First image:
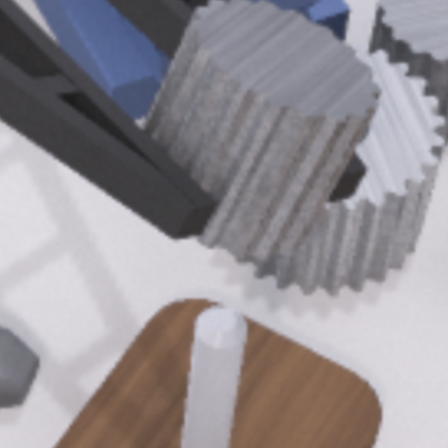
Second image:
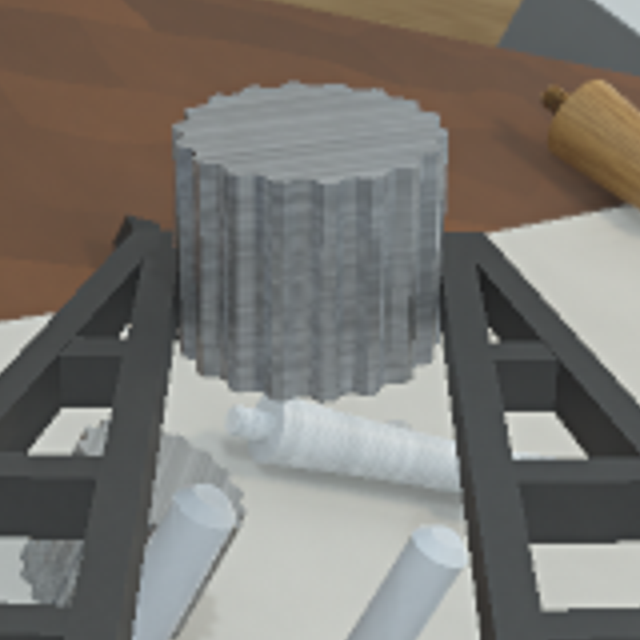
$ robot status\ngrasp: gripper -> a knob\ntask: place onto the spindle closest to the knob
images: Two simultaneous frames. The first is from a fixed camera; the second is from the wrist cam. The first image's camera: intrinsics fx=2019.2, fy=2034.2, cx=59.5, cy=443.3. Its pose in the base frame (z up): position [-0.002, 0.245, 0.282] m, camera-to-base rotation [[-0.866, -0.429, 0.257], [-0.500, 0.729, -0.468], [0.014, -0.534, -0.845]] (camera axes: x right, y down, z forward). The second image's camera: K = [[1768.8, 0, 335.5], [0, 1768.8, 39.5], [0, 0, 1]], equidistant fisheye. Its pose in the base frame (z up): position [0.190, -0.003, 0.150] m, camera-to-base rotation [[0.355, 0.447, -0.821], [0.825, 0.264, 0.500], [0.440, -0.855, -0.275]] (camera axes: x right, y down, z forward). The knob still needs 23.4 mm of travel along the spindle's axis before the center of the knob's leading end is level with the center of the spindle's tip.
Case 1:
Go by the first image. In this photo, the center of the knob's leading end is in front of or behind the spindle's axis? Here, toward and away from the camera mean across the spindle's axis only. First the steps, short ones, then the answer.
The first image: leading end at (217, 195), spindle at (222, 320)
The second image: leading end at (308, 337), spindle at (211, 495)
Let g be the gap along the axis, d the offset away from the first image's camera, and s the offset to the right in the first image
s ≈ -2.7 mm
In the first image it looks 15.9 mm out along the axis: 0.59 g + 0.81 d + 0.01 s = 15.9
In the second image it looks 18.2 mm out along the axis: 0.86 g - 0.43 d + 0.28 s = 18.2
Solving: g = 23.4 mm, d = 2.6 mm
So: Behind
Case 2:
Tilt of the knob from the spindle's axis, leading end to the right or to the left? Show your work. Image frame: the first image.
Leading end at (217, 195)
20 mm back along its center line: (281, 69)
If it were straight, that would be at (230, 90)
The difference has a component of 47.5 px to the right
At about 8.12 px/mm, that's 47.5 / 8.12 = 5.8 mm
Its back end leans asin(5.8 / 20) = 17° that way, so its leading end points to the left
So: Left
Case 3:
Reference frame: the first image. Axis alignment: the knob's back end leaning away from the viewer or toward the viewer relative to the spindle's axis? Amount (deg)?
Away, 19°
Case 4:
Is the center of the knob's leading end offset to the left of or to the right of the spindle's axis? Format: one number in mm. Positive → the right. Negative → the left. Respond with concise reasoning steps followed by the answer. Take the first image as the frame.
Leading end at (217, 195), spindle at (222, 320)
Gap along the axis ≈ 23.4 mm
Pushed straight on, it lands at (204, 302)
Its miss has a component of 19.7 px to the left
Scale that way ≈ 7.16 px/mm
Offset = 19.7 / 7.16 = 2.8 mm
So: -2.8
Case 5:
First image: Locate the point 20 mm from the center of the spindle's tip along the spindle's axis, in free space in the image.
(234, 230)
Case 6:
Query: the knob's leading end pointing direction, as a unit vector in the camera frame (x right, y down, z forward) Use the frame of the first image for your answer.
[-0.35, 0.71, 0.62]
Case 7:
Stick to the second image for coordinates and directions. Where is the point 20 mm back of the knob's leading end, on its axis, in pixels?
(309, 148)
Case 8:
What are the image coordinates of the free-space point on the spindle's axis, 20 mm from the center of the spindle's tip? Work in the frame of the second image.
(293, 346)
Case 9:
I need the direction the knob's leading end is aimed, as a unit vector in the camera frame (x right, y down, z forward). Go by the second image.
[-0.01, 0.95, 0.32]
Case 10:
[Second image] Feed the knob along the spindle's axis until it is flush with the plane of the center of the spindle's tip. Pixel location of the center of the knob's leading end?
(209, 515)
